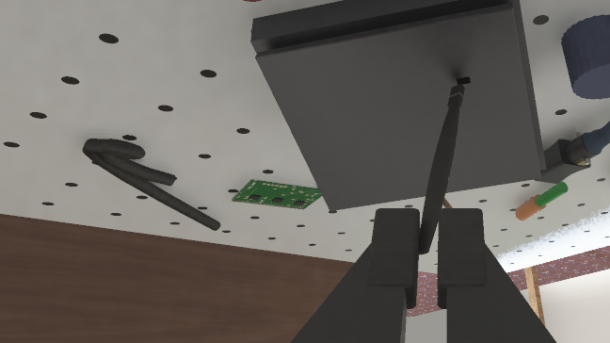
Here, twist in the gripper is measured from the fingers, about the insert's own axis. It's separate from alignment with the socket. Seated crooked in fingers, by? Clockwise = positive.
-30°

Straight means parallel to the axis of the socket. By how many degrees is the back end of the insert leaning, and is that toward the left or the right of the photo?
8°, toward the left.

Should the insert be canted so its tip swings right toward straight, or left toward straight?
Left

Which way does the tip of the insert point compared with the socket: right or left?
Right

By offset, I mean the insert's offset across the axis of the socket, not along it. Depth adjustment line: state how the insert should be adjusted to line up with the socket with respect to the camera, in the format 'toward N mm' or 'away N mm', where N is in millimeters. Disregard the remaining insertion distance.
toward 0.7 mm

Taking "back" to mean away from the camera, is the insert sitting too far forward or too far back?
too far back

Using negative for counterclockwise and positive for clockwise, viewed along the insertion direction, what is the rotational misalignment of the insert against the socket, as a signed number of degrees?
-17°

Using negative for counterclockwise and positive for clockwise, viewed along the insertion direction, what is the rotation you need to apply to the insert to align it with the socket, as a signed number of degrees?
+17°

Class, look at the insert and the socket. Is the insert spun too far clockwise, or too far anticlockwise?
anticlockwise

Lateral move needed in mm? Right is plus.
1.8 mm

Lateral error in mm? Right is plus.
-1.8 mm
